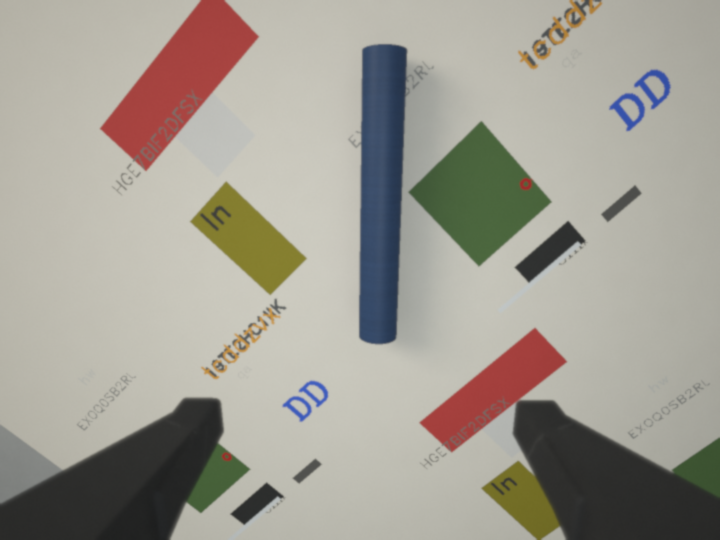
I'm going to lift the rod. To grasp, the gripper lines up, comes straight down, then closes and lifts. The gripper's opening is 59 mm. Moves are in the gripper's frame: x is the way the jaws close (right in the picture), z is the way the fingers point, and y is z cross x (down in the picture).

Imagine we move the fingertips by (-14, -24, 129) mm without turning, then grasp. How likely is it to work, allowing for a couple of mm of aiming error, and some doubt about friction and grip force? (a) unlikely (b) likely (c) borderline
a

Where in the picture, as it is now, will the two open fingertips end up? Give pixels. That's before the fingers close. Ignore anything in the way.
(280, 216) and (399, 216)
